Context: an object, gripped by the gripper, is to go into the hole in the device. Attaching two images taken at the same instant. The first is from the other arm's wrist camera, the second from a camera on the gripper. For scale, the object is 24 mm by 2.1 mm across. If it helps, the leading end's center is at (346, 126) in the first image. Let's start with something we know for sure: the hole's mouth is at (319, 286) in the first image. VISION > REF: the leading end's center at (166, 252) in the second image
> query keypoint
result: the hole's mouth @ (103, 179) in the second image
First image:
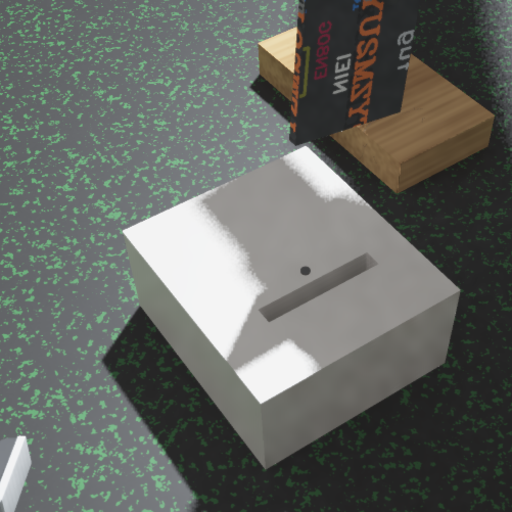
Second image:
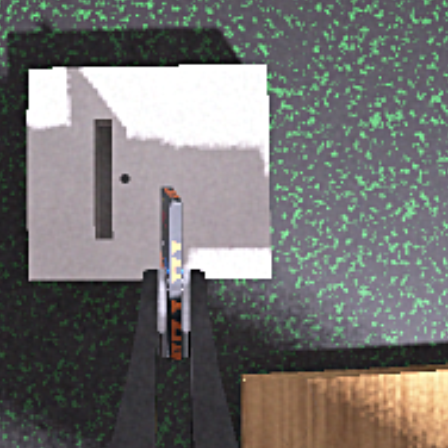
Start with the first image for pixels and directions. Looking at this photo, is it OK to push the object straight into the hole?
Not yet. Swing the object's rear end 4° to the left and 7° nearer to the camera, pivoting on its leading end. Move the object 4.0 mm to the left and 19.9 mm nearer to the camera. Then slide it straight in.
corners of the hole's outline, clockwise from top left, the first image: (257, 309), (367, 252), (378, 263), (268, 322)
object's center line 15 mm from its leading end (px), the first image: (355, 49)
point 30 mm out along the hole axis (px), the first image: (321, 163)
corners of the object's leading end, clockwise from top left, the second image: (160, 187), (172, 187), (171, 315), (160, 315)
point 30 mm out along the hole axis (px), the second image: (89, 167)
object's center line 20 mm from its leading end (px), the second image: (171, 269)
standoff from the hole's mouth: 21.9 mm
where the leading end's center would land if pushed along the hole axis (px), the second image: (167, 250)
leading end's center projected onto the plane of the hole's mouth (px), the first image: (342, 213)
